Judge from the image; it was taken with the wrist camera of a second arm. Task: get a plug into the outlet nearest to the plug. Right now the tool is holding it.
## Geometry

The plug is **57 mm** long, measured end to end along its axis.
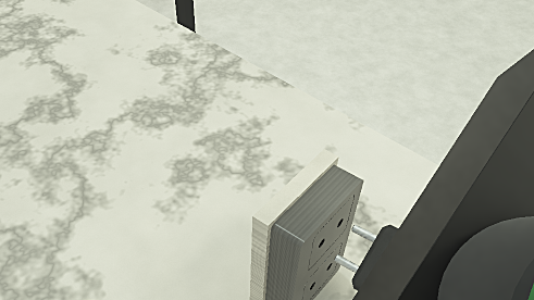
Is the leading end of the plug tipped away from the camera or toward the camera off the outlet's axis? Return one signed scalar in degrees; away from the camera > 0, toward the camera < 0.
1
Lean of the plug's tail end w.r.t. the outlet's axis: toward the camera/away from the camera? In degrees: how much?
Toward, 1°
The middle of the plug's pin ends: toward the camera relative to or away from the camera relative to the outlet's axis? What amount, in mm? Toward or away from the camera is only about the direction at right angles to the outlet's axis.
Unclear from this view: probably between 9.0 mm toward and 1.0 mm away. I'd look again from closer, or from another side.
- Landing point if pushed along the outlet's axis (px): (328, 233)
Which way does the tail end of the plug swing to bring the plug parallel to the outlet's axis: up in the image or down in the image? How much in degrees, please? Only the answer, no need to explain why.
Down, 2°
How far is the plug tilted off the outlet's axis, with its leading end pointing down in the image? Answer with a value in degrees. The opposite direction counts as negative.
2
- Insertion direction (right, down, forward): [-0.78, -0.51, 0.37]
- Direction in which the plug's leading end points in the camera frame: [-0.79, -0.47, 0.39]
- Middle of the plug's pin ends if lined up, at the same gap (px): (346, 242)
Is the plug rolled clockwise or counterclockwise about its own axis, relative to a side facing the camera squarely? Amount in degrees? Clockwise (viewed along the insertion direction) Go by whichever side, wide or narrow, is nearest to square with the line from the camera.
Clockwise, 4°
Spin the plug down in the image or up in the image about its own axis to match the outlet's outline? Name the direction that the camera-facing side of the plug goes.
Up
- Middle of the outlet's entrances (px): (331, 232)
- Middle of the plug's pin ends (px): (344, 242)
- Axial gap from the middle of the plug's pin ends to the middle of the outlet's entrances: 10.2 mm
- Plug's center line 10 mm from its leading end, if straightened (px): (360, 251)
